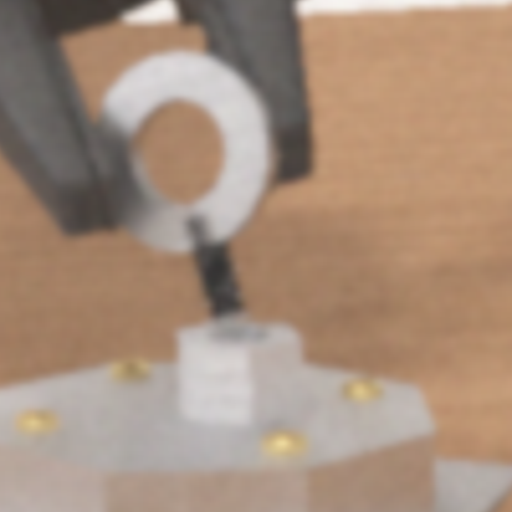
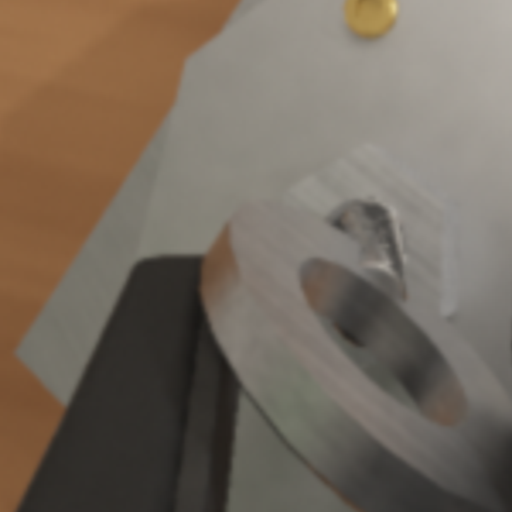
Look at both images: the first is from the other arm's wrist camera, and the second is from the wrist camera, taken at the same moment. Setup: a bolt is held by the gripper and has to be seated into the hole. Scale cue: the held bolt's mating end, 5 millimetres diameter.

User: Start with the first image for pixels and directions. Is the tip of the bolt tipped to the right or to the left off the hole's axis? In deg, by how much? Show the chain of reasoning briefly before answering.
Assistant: Tip at (230, 321)
20 mm back along its center line: (182, 144)
If it were straight, that would be at (228, 137)
The difference has a component of 46.6 px to the left
At about 9.25 px/mm, that's 46.6 / 9.25 = 5.0 mm
Its back end leans asin(5.0 / 20) = 14° that way, so its tip points to the right
Answer: right, 14 degrees
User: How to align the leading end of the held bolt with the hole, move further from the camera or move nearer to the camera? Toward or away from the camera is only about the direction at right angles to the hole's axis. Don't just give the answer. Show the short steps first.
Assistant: The first image: tip at (230, 321), hole at (238, 335)
The second image: tip at (370, 233), hole at (359, 253)
Let g be the gap along the axis, d the offset away from the first image's camera, and s the offset to the right in the first image
s ≈ -0.9 mm
In the first image it looks 1.5 mm out along the axis: 0.98 g + 0.21 d = 1.5
In the second image it looks -1.1 mm across the axis (down is positive): 0.95 d - 0.32 s = -1.1
Solving: g = 1.8 mm, d = -1.5 mm
Answer: further
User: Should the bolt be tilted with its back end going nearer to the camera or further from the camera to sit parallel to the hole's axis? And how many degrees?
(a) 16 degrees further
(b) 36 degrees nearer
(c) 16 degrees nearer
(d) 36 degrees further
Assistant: c
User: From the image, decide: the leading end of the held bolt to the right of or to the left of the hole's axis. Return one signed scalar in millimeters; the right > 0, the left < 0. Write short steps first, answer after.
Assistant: Tip at (230, 321), hole at (238, 335)
Gap along the axis ≈ 1.9 mm
Pushed straight in, it lands at (230, 338)
Its miss has a component of 8.6 px to the left
Scale that way ≈ 9.1 px/mm
Offset = 8.6 / 9.1 = 0.9 mm
Answer: -0.9
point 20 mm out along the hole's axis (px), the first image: (237, 153)
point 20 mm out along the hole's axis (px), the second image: (285, 263)
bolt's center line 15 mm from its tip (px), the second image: (368, 328)
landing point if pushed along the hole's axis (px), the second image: (375, 233)
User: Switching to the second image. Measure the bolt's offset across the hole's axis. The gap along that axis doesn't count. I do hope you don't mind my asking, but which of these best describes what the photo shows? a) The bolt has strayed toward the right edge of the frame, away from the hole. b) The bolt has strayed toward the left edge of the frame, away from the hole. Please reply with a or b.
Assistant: a
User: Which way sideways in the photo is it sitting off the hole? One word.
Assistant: right
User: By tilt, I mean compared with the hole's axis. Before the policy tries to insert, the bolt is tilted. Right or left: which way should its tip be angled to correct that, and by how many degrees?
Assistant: Right, 11 degrees
